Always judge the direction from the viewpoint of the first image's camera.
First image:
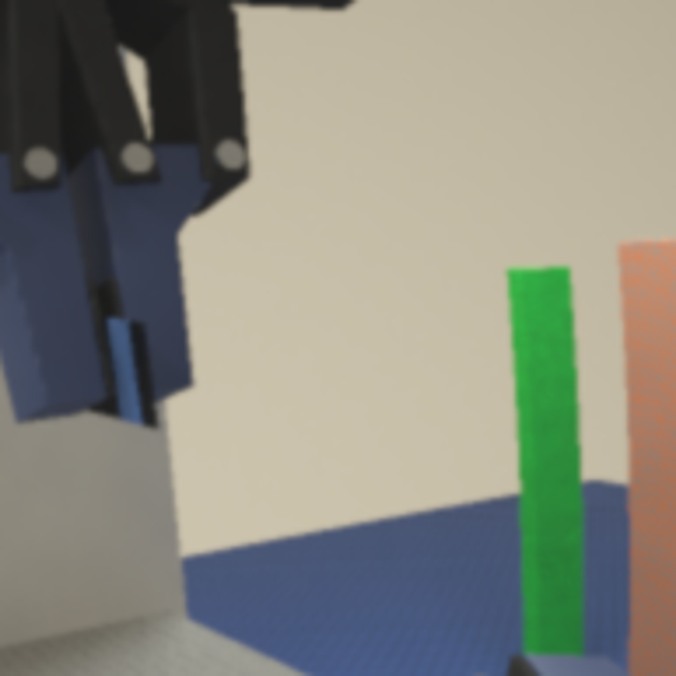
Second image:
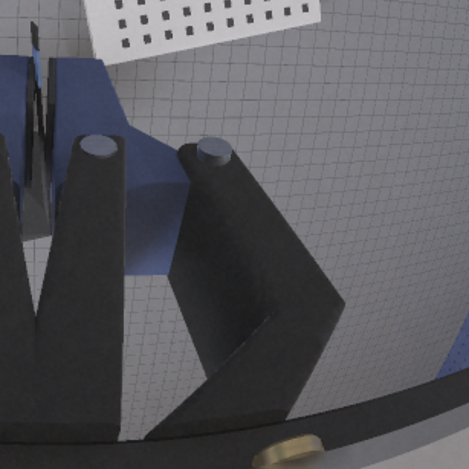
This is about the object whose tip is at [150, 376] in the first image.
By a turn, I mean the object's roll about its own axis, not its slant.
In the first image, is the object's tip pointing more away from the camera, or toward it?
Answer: Toward
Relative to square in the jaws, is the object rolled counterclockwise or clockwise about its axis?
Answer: Counterclockwise
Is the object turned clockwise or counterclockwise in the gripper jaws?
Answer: Counterclockwise
